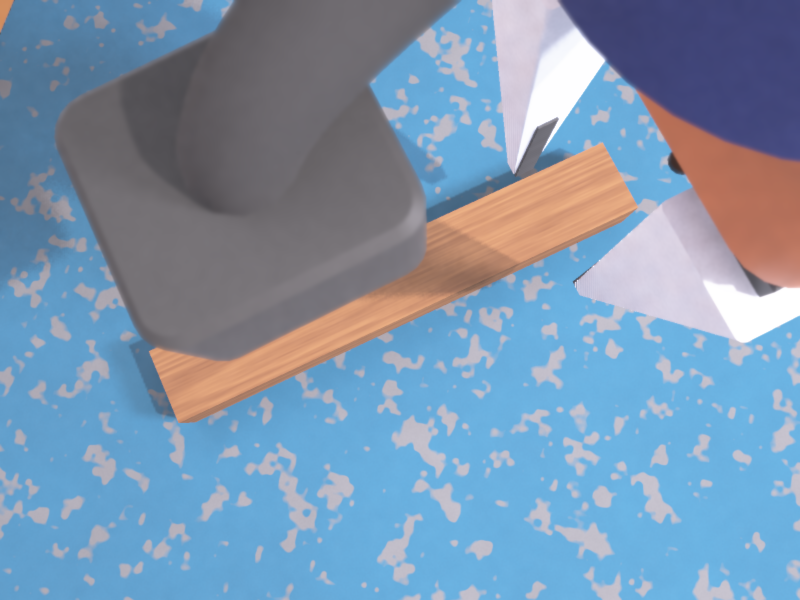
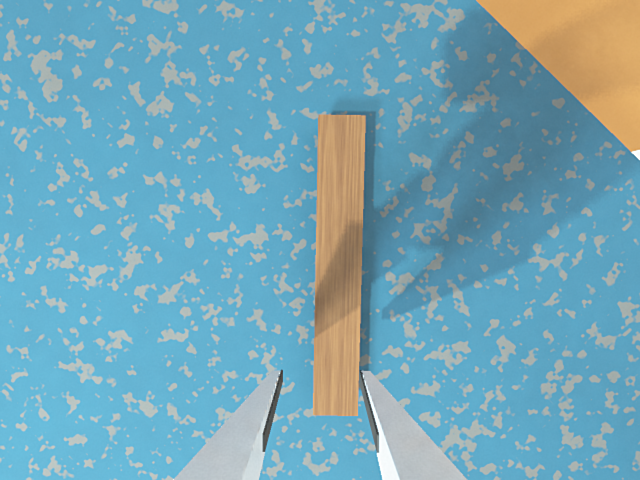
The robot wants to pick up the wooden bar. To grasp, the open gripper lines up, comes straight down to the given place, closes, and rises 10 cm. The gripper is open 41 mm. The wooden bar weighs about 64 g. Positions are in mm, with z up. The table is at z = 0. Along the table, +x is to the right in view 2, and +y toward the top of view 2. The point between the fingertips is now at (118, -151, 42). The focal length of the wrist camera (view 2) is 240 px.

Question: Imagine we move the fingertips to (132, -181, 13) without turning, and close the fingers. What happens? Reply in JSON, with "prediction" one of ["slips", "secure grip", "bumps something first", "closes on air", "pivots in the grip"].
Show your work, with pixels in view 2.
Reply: Open fingertips: (310, 392) and (372, 392)
Their height above the table: 13 mm
Way in: clear.
The fingers overlap it by 7 mm from their tips.
Width at the pads: 28 mm
Once gripped, the pads press on it head-on.
Weight: about 64 g
Center of mass: (337, 266), 83 mm horizontally from the middle of where it's gripped
The pads can hold that.
Answer: {"prediction": "secure grip"}
